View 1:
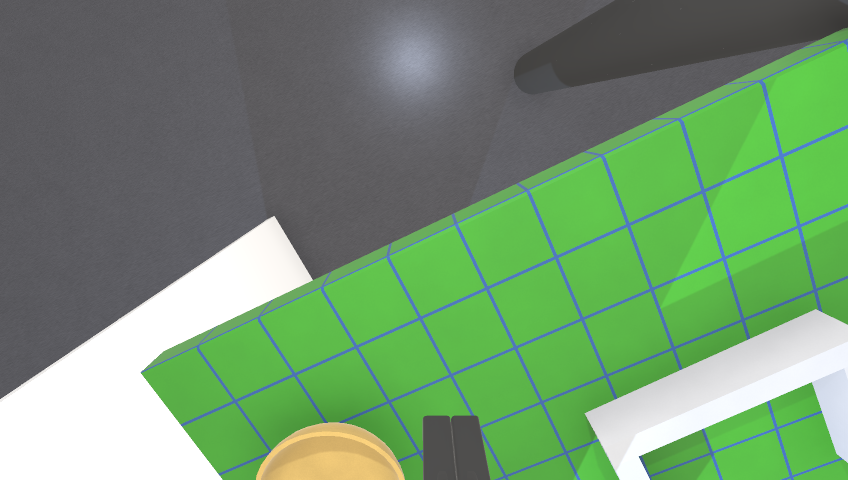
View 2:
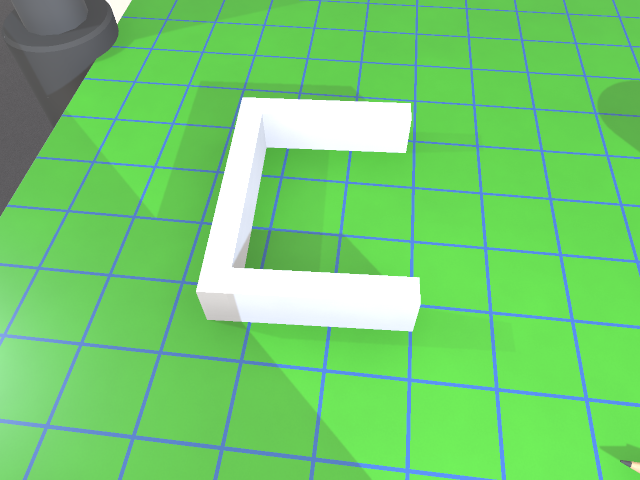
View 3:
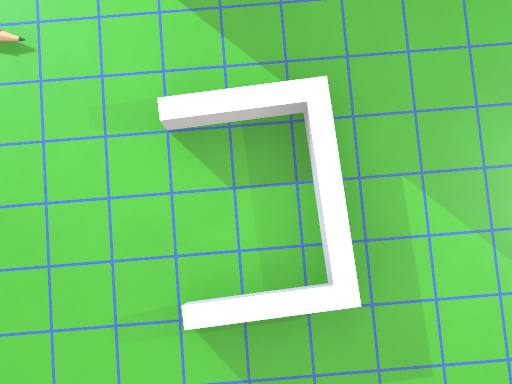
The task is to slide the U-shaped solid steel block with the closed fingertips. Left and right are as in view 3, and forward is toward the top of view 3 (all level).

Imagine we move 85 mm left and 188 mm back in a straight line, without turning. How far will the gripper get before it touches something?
All the way
